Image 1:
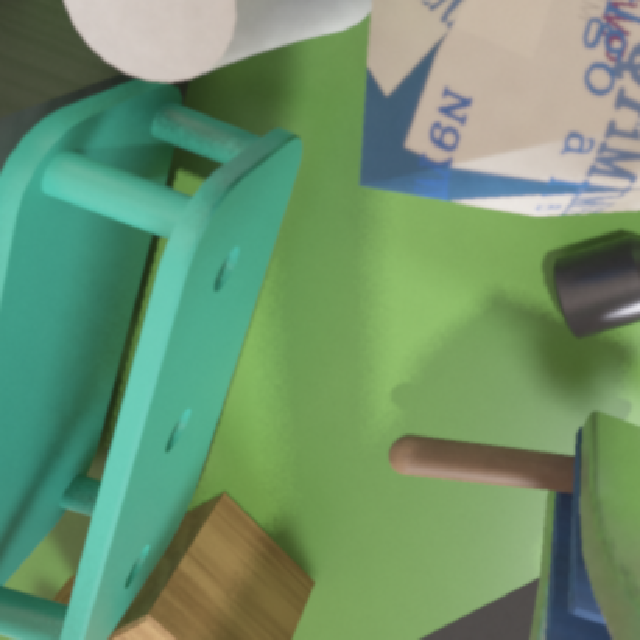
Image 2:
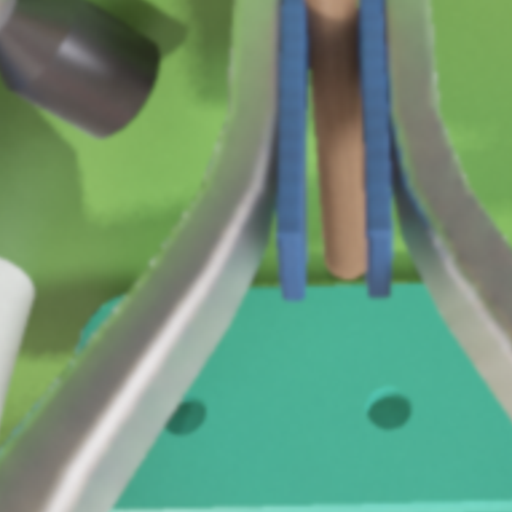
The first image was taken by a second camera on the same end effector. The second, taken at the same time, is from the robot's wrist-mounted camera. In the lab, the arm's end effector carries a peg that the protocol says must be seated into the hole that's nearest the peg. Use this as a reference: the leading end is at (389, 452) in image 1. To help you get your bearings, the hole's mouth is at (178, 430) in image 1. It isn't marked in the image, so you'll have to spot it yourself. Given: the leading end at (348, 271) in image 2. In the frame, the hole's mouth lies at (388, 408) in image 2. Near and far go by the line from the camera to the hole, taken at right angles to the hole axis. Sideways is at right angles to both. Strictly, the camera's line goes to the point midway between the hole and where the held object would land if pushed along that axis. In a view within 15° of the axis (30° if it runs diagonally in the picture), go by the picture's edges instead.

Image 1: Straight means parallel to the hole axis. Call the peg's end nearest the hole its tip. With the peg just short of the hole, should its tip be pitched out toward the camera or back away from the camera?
Back away from the camera
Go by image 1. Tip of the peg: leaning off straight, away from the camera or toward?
Toward
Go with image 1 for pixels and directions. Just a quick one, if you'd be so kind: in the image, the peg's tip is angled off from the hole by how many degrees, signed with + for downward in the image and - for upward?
+11.3°
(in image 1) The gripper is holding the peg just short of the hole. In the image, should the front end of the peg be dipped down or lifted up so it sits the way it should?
up
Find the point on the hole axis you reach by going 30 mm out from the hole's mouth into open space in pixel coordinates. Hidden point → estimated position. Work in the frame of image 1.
(396, 503)
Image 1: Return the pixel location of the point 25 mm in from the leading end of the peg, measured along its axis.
(556, 472)
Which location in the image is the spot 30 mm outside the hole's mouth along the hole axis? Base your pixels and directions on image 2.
(391, 280)
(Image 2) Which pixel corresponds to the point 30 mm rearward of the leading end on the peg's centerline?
(334, 50)
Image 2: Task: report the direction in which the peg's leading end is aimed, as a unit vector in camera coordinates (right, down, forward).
[0.04, 0.84, 0.53]
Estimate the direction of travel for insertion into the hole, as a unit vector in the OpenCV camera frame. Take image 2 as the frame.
[0.00, 0.69, 0.73]
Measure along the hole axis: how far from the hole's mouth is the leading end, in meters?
0.0265 m
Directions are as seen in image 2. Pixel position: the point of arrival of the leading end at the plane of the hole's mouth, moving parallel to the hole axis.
(351, 384)
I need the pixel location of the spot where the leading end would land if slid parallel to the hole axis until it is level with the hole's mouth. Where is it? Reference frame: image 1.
(199, 387)
